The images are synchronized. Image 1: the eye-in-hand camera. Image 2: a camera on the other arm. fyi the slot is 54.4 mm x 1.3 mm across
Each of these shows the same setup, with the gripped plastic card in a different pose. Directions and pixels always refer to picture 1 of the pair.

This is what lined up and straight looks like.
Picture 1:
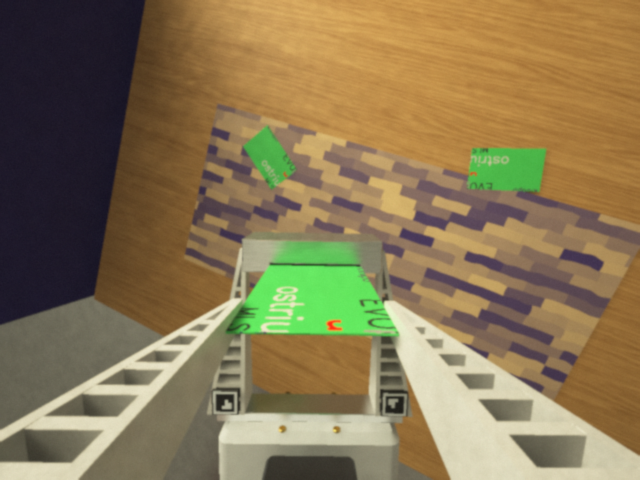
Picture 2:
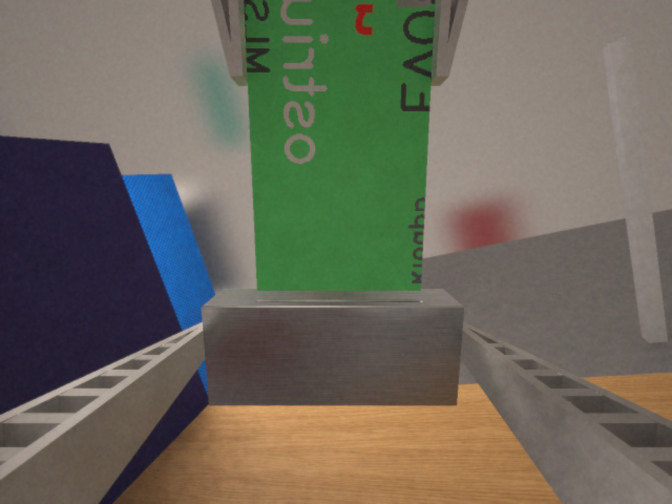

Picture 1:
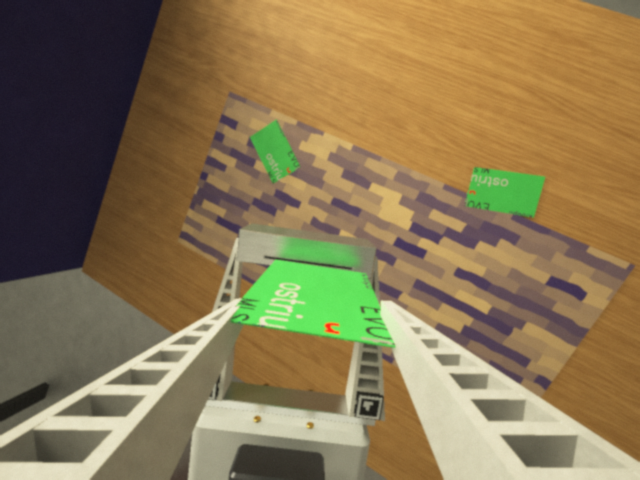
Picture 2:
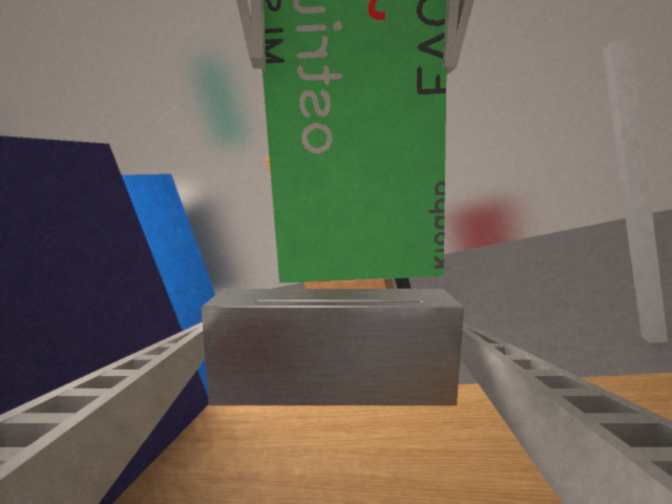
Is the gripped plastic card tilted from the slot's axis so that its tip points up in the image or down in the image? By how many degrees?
down, 0.4°

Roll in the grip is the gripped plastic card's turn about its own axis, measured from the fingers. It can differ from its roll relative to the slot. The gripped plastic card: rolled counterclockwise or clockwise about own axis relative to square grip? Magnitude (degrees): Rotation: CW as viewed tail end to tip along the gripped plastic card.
clockwise, 7.2°
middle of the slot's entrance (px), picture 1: [308, 263]
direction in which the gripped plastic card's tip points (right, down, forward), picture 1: [0.04, -0.15, 0.99]

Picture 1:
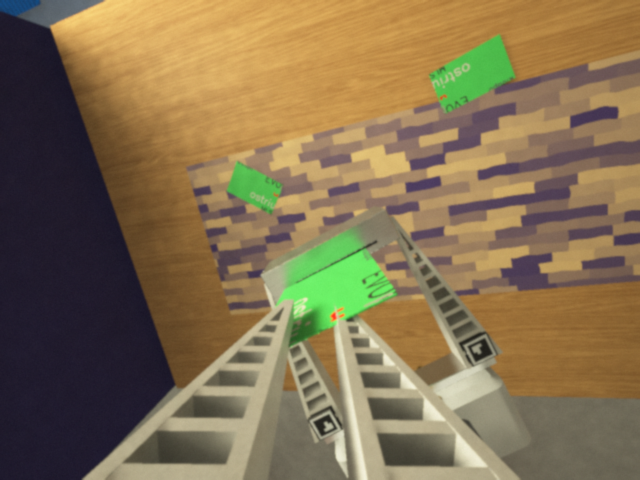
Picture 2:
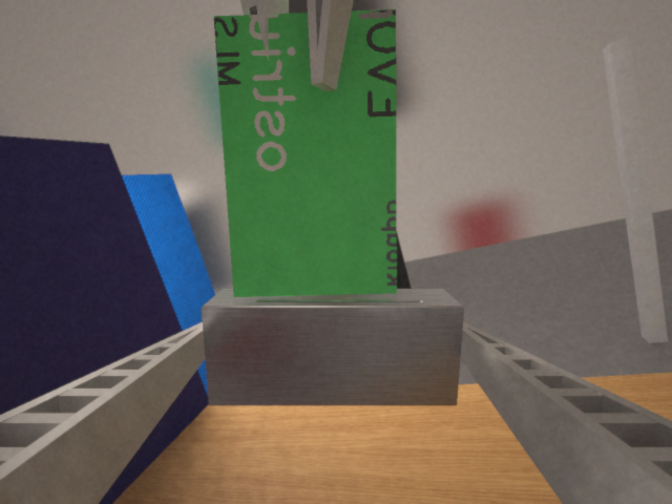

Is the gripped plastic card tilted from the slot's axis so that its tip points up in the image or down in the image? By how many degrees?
down, 1.7°

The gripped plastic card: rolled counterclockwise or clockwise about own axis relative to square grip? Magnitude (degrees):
counterclockwise, 28.7°
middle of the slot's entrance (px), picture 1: [336, 262]
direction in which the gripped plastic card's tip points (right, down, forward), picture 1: [0.04, -0.13, 0.99]

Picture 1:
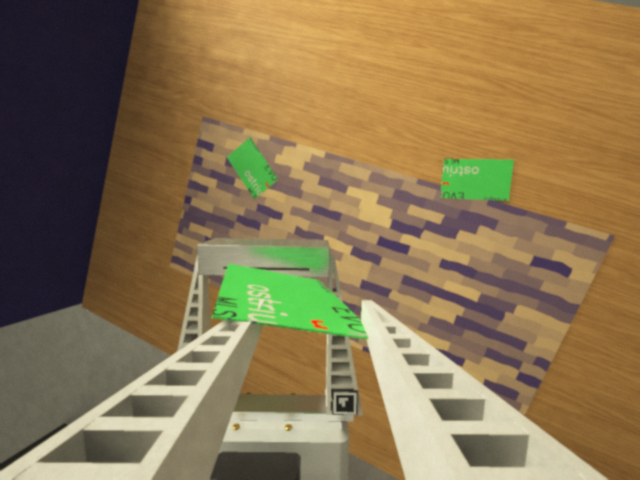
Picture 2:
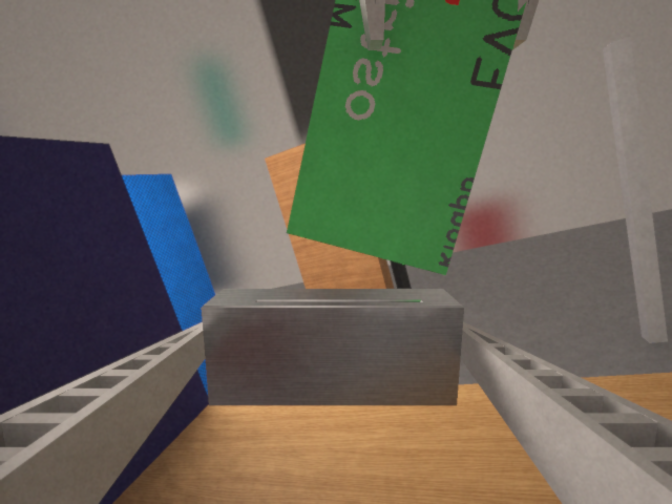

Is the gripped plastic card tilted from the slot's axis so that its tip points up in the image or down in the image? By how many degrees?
down, 1.2°

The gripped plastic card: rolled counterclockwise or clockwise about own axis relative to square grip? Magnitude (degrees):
clockwise, 12.4°
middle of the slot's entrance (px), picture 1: [266, 268]
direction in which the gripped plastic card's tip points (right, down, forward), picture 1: [-0.24, -0.10, 0.97]

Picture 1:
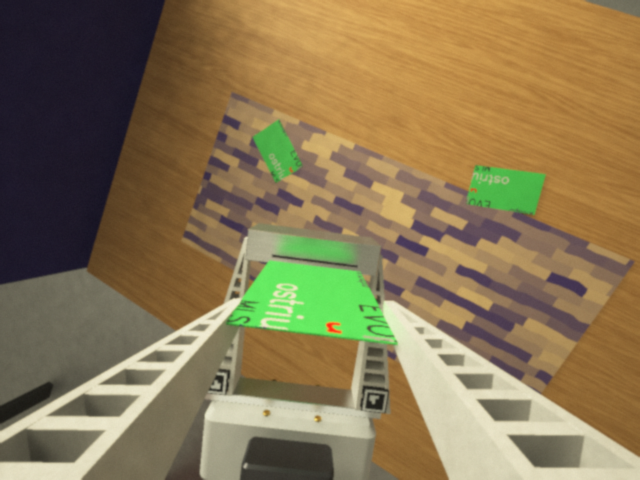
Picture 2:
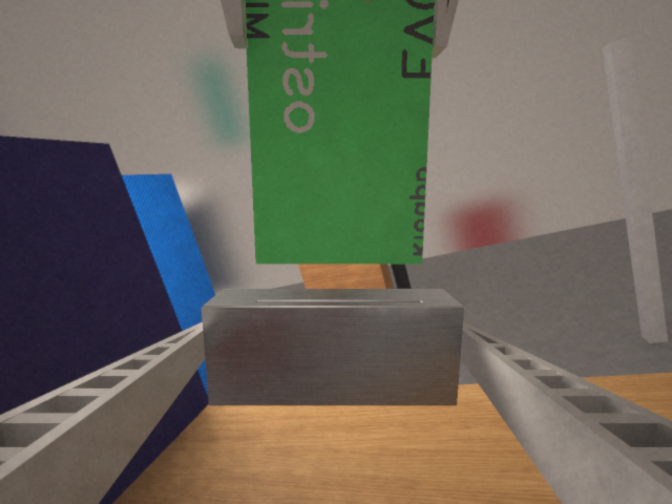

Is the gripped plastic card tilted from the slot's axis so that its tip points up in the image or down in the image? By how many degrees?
down, 0.5°

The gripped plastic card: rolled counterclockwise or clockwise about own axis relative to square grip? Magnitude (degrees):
clockwise, 6.4°
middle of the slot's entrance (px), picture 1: [315, 261]
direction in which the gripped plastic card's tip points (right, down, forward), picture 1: [-0.01, -0.16, 0.99]

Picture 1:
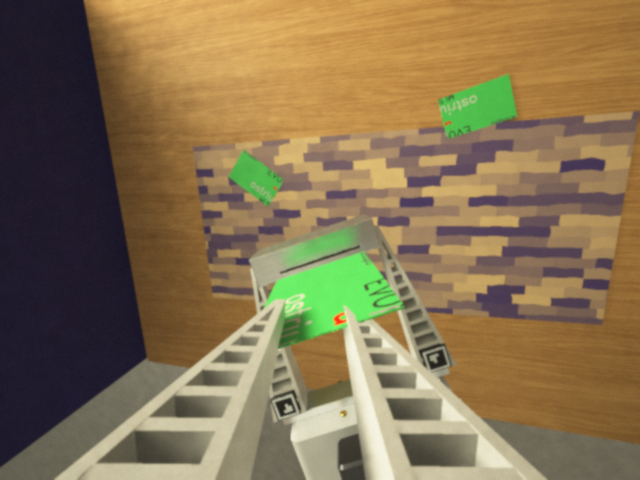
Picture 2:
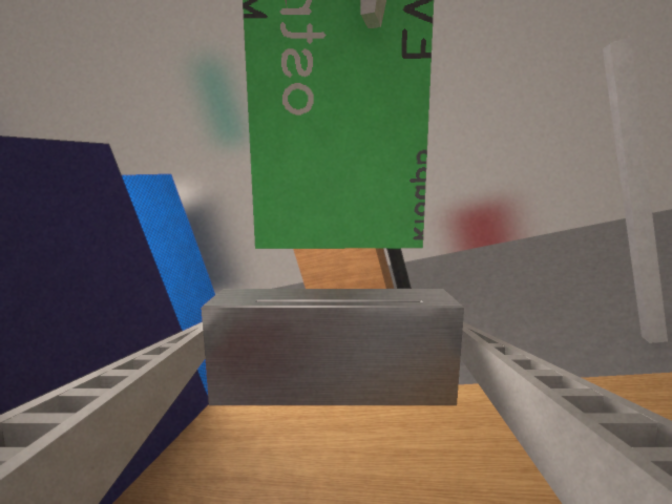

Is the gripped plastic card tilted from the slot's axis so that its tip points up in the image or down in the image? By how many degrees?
up, 0.1°

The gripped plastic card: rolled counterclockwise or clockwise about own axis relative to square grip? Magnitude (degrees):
counterclockwise, 20.0°
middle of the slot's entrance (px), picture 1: [320, 259]
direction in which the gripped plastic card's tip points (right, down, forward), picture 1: [0.00, -0.16, 0.99]
